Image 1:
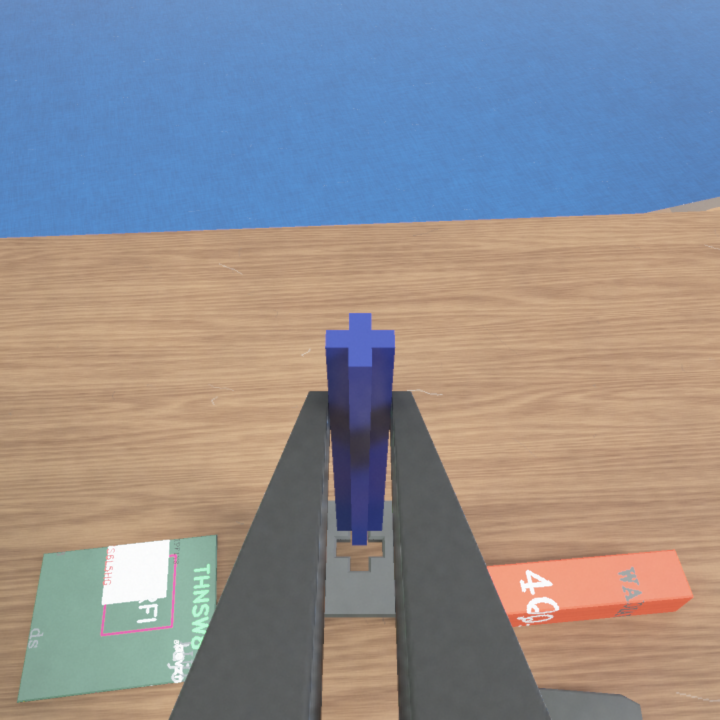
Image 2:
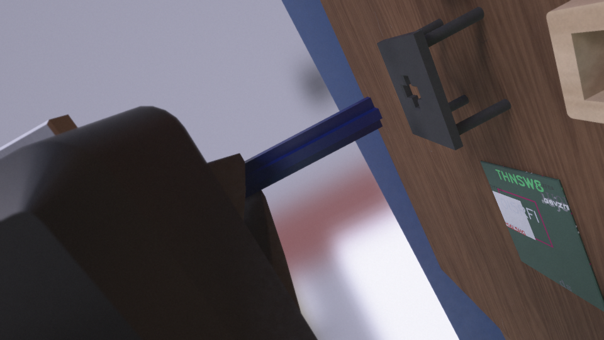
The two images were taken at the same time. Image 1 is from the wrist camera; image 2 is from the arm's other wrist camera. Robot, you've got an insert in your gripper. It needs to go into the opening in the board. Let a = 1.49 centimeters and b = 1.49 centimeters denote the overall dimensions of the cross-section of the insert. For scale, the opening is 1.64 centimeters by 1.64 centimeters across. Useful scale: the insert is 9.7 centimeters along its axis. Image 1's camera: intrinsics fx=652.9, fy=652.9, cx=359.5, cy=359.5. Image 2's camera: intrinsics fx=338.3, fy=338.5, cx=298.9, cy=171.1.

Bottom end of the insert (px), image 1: [359, 523]
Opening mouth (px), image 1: [359, 546]
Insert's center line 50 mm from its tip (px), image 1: [359, 448]
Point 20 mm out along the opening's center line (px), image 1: [359, 523]
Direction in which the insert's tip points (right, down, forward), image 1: [0.00, 0.61, 0.79]
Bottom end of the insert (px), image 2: [374, 111]
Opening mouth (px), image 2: [410, 93]
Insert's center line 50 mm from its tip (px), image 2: [280, 161]
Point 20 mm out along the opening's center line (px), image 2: [372, 113]
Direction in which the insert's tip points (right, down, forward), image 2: [0.89, -0.46, -0.03]
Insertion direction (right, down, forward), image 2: [0.89, -0.46, -0.02]
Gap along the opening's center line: 18.4 mm
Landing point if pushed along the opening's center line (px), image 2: [410, 93]
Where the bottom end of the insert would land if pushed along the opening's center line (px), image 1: [359, 545]
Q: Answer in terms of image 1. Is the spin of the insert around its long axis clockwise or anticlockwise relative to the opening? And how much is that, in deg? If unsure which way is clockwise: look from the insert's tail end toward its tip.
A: 0°
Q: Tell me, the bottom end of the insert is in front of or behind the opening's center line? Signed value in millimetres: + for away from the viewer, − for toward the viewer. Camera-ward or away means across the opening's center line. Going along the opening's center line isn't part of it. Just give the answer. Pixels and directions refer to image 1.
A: 0.7
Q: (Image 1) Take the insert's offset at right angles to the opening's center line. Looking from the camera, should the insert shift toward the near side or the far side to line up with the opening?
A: Near side
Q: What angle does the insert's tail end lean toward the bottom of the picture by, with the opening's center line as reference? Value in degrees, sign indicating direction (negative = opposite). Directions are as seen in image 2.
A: 0
